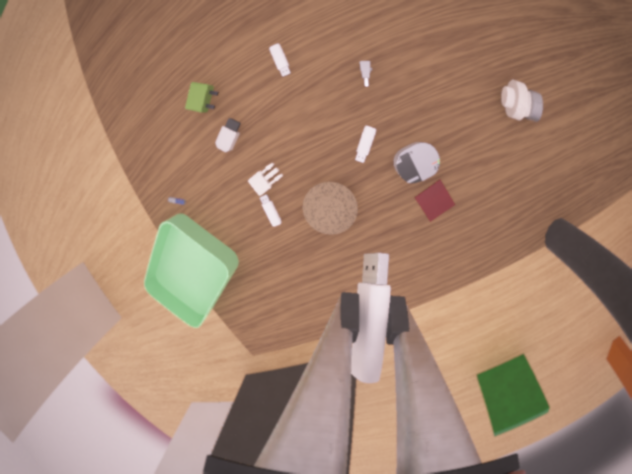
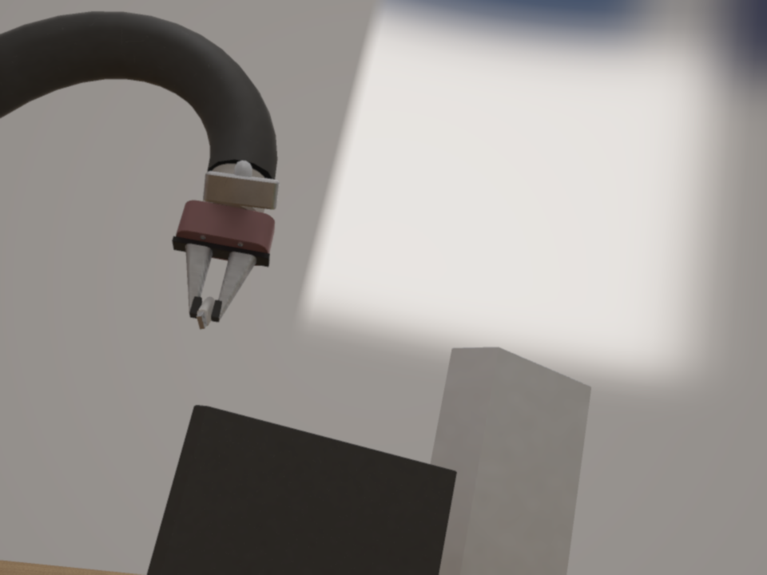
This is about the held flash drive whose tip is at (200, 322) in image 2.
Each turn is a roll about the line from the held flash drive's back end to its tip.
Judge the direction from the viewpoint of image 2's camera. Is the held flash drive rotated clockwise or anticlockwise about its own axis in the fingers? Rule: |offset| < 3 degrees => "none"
Anticlockwise
